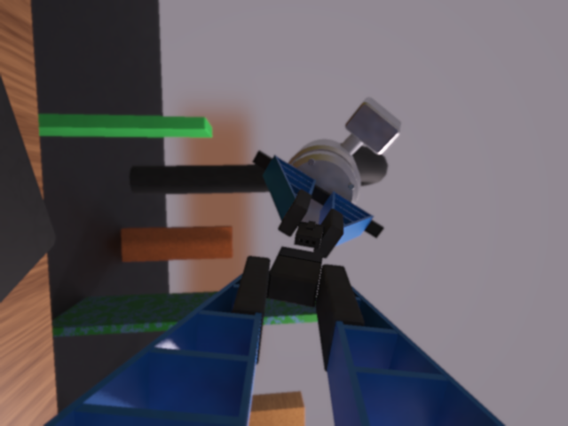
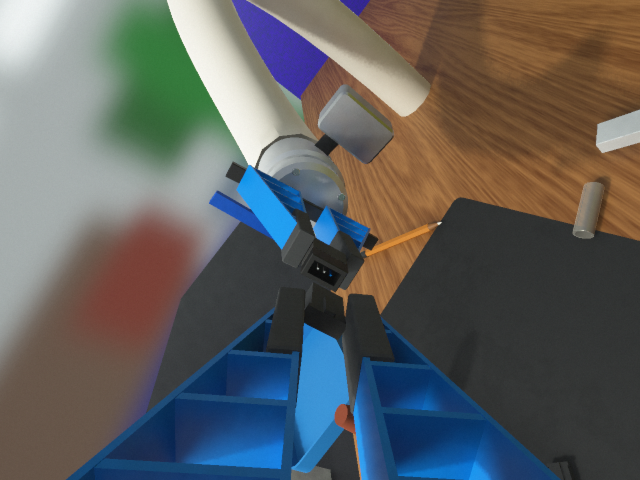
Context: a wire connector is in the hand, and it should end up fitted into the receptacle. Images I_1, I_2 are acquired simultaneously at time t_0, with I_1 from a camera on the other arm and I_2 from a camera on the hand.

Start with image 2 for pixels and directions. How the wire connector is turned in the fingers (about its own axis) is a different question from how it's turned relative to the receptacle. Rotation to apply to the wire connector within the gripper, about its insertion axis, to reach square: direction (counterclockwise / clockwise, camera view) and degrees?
counterclockwise, 24°
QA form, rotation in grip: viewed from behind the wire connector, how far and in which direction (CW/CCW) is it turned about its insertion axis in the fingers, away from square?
24° CW
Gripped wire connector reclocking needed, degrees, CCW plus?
+24°
